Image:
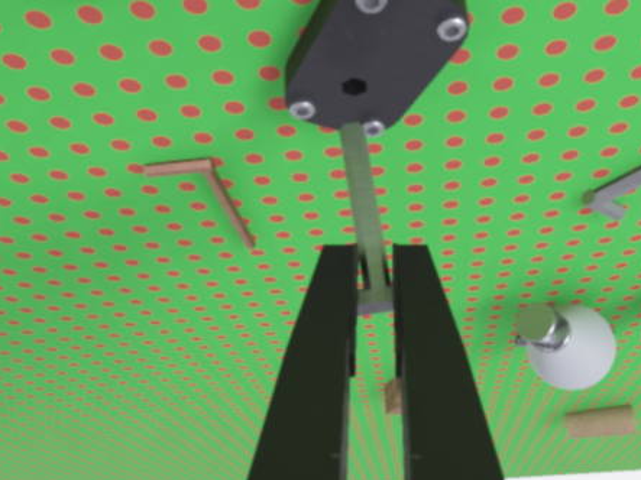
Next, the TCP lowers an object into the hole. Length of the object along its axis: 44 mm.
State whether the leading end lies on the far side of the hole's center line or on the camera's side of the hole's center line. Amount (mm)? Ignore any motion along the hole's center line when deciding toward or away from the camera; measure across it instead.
1 mm to the camera's side
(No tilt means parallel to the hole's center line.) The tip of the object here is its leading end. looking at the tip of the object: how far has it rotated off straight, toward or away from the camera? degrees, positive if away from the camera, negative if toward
-3°
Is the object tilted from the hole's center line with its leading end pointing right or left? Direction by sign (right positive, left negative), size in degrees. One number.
-6
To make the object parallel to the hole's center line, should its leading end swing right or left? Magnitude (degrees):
6° right
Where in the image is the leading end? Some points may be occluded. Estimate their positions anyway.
(351, 128)
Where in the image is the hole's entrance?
(354, 87)
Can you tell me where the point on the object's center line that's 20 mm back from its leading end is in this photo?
(364, 206)
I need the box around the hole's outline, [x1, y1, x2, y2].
[341, 78, 366, 95]
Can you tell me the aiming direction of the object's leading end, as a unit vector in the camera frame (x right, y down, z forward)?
[-0.15, -0.91, 0.38]
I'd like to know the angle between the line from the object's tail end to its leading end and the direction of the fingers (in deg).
30
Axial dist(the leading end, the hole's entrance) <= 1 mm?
no
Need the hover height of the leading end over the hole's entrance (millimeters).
12
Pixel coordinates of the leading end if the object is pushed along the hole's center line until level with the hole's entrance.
(349, 85)
